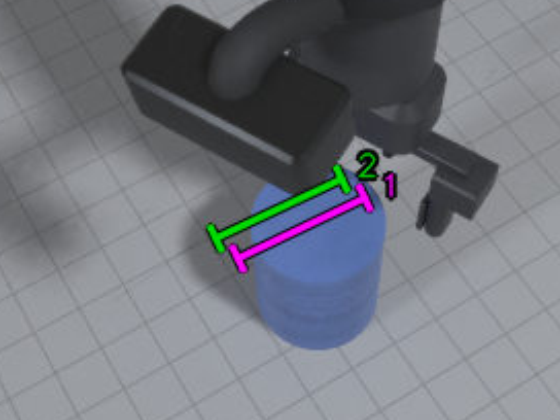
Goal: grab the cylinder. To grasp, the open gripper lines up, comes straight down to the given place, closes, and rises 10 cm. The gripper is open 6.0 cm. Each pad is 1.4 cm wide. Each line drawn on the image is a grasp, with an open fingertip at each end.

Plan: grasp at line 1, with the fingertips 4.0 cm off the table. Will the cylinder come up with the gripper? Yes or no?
Yes
